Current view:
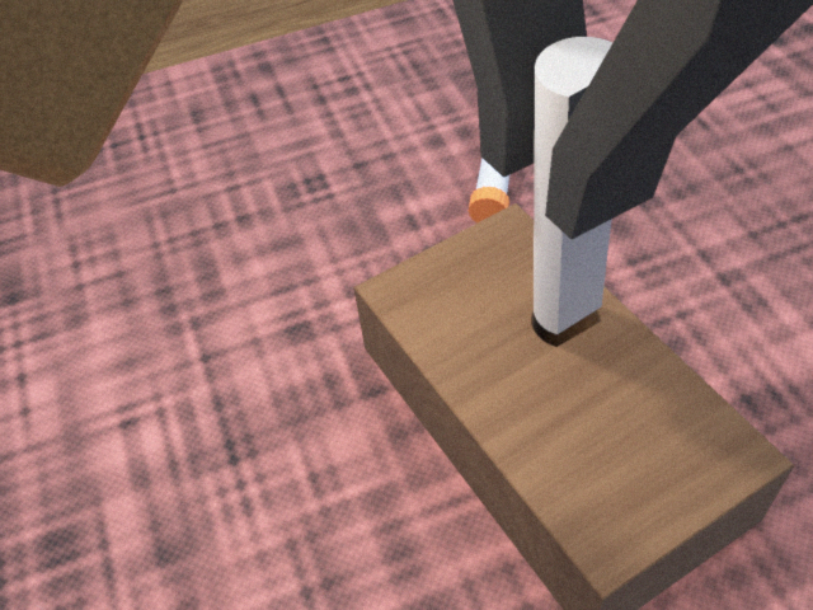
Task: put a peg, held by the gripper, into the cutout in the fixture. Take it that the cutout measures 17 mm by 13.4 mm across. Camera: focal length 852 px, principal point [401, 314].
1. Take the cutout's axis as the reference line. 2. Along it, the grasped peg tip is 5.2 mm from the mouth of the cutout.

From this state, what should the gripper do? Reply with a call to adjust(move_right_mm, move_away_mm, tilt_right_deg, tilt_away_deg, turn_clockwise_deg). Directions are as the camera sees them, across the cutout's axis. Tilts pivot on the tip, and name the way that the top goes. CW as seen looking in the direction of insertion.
adjust(0.1, 0.1, 2, 3, 0)
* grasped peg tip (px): [567, 307]
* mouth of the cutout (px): [566, 320]
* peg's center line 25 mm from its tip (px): [571, 242]
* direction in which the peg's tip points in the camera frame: [0.12, 0.58, 0.81]
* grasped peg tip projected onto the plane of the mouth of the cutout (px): [565, 320]
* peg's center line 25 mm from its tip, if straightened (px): [575, 237]
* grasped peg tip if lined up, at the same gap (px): [567, 307]
